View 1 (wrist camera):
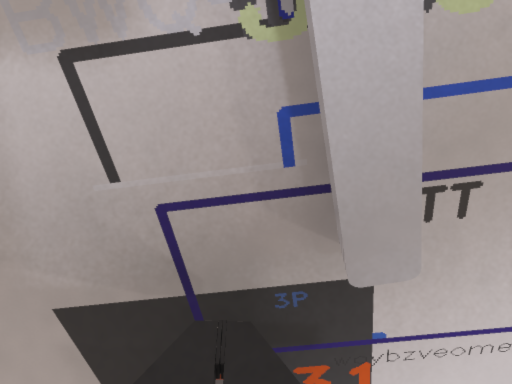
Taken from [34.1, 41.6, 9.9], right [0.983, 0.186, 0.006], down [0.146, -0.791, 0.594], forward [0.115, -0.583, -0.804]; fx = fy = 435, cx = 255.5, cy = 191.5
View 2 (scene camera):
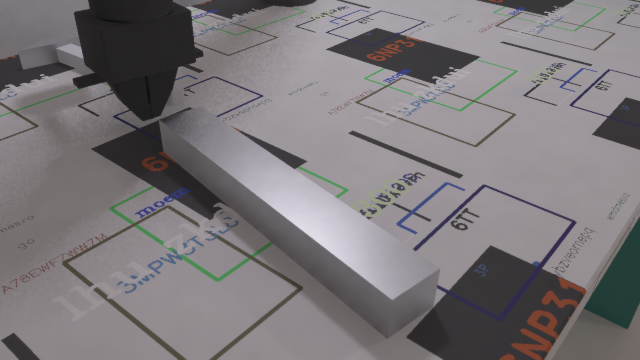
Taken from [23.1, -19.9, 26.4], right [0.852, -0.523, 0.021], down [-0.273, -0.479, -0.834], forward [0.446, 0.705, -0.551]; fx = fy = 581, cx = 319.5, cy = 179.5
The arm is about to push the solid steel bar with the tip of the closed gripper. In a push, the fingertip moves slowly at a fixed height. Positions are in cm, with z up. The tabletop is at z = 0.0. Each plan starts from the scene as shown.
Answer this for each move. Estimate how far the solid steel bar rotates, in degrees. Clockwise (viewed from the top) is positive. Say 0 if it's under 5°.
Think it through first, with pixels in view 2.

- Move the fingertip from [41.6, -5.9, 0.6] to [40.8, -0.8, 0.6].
Center of mass: [275, 198]
Path: [461, 354] to [394, 302]
Looking along the push, its line passes 0.1 cm left of the center of mass.
That leaves almost no lever to turn it.
Answer: 0

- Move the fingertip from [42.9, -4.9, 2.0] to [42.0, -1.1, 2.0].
Center of mass: [275, 198]
Path: [470, 316] to [416, 282]
The line of the push goes through the center of mass.
That leaves almost no lever to turn it.
Answer: 0
